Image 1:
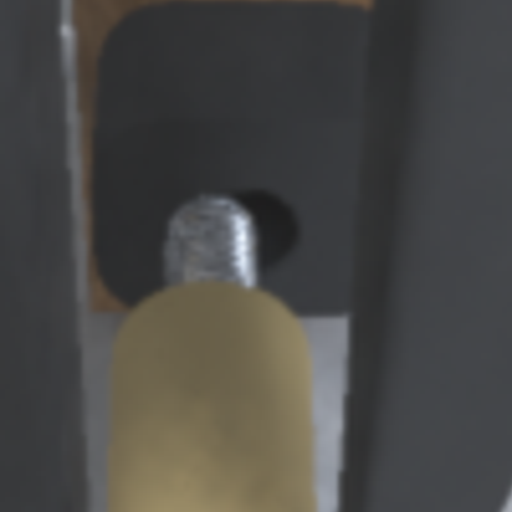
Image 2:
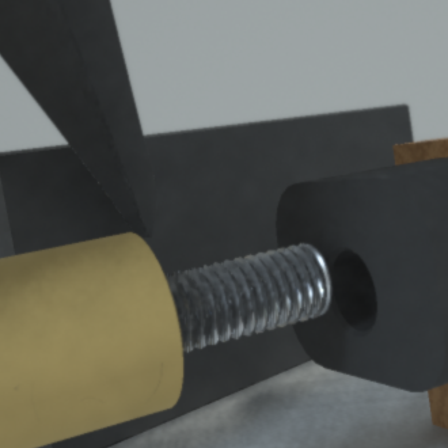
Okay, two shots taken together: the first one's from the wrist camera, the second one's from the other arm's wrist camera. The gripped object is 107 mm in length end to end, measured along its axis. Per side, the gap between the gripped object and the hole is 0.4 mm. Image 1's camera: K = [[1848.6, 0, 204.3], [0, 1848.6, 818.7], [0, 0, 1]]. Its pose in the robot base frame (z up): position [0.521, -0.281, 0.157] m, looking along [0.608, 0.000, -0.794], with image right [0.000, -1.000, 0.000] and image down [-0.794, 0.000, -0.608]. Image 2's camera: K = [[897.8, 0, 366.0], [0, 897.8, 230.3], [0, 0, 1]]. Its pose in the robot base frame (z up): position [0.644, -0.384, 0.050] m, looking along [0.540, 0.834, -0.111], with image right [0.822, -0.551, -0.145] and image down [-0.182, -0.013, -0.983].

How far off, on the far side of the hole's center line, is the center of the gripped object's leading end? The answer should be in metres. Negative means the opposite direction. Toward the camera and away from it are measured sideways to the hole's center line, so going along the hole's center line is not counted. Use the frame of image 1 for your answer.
-0.0021

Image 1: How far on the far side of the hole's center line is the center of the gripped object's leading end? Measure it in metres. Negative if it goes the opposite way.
-0.0021

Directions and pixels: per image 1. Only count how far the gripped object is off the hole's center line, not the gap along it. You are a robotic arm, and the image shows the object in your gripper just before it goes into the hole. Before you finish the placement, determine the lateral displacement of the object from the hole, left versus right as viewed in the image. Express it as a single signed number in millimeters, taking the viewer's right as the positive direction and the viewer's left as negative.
-4.5 mm

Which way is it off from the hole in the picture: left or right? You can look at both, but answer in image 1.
Left
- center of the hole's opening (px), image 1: (250, 234)
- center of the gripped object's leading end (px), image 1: (210, 232)
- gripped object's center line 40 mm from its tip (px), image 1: (211, 472)
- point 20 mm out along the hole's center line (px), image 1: (253, 345)
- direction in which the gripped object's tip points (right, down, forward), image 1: [0.00, -0.79, 0.61]
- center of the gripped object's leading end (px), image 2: (313, 279)
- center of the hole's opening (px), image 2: (350, 292)
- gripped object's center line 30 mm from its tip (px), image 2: (87, 335)
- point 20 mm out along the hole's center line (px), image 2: (208, 329)
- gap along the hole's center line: 0.0025 m
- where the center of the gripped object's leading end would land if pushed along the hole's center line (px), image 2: (330, 275)
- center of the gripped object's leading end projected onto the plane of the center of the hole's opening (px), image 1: (210, 219)

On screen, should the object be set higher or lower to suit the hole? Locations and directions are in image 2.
lower

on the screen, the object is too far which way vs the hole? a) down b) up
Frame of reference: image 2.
b
